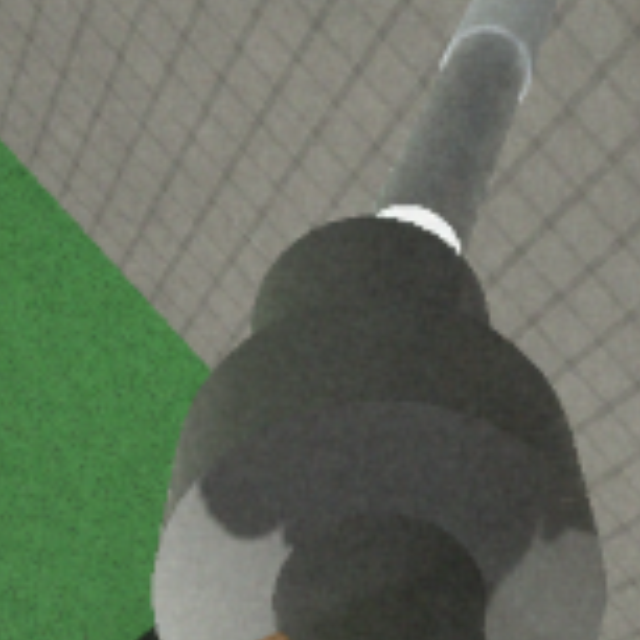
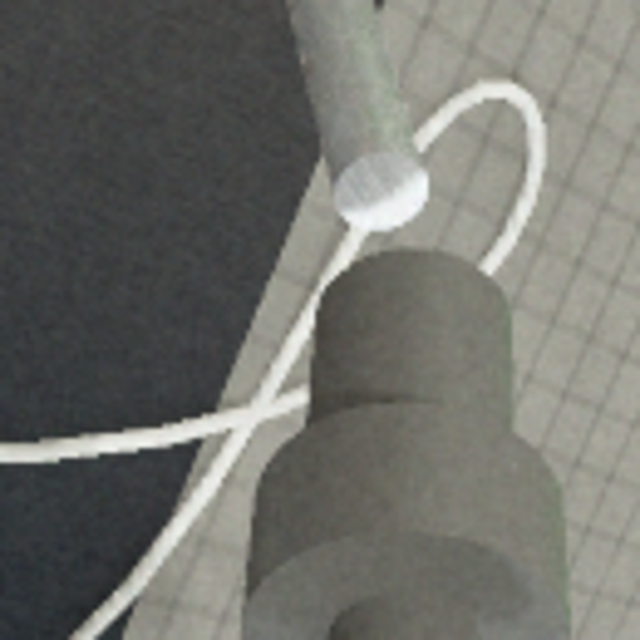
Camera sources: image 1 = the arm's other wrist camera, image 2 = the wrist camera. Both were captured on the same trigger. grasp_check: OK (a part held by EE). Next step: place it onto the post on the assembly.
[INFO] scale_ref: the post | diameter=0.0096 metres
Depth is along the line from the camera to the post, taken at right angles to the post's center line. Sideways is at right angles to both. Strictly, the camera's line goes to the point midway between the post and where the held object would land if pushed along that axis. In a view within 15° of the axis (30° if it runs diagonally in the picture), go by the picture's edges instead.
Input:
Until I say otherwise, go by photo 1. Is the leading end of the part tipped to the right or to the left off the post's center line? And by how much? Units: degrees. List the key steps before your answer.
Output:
Leading end at [370, 328]
30 mm back along its center line: [376, 524]
If it were straight, that would be at [286, 522]
The difference has a component of 83.1 px to the right
At about 15.84 px/mm, that's 83.1 / 15.84 = 5.2 mm
Its tail end leans asin(5.2 / 30) = 10° that way, so its leading end points to the left
Answer: left, 10 degrees
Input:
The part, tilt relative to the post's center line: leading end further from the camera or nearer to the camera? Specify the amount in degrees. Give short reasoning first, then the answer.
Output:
Leading end at [370, 328]
30 mm back along its center line: [376, 524]
If it were straight, that would be at [286, 522]
The difference has a component of 28.7 px nearer to the camera
At about 13.31 px/mm, that's 28.7 / 13.31 = 2.2 mm
Its tail end leans asin(2.2 / 30) = 4° that way, so its leading end points further from the camera
Answer: further, 4 degrees
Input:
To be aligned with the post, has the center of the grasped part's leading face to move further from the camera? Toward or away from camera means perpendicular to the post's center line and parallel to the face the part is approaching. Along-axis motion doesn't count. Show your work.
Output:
Photo 1: leading end at [370, 328], post at [407, 258]
Photo 2: leading end at [413, 323], post at [381, 191]
Let g be the gap along the axis, d the offset away from photo 1's camera, and s the offset to the right in photo 1
s ≈ -0.6 mm
In photo 1 it looks 6.1 mm out along the axis: 0.4 g + 0.92 d = 6.1
In photo 2 it looks 12.7 mm out along the axis: 0.61 g - 0.65 d - 0.45 s = 12.7
Solving: g = 18.8 mm, d = -1.5 mm
Answer: yes
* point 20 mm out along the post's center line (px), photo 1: [367, 353]
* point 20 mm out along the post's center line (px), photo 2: [415, 319]
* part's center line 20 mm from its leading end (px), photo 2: [409, 473]
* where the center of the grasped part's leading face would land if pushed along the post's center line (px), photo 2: [381, 204]
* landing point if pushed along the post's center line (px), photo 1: [407, 241]
